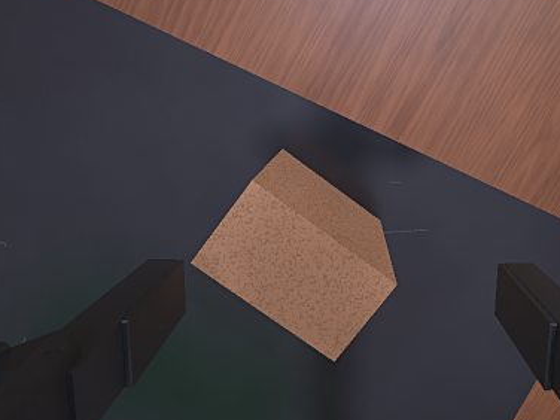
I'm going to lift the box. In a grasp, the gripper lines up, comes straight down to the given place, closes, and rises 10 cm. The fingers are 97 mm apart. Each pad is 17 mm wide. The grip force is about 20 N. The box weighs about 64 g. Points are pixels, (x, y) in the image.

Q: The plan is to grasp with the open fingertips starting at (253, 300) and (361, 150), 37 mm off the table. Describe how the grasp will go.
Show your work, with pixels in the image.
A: Way in: clear.
The fingers overlap it by 46 mm from their tips.
Width at the pads: 43 mm
Once gripped, the pads press on it head-on.
Weight: about 64 g
Center of mass: (304, 237), 2 mm horizontally from the middle of where it's gripped
The pads can hold that.
Answer: It's held firmly, and lifts cleanly.
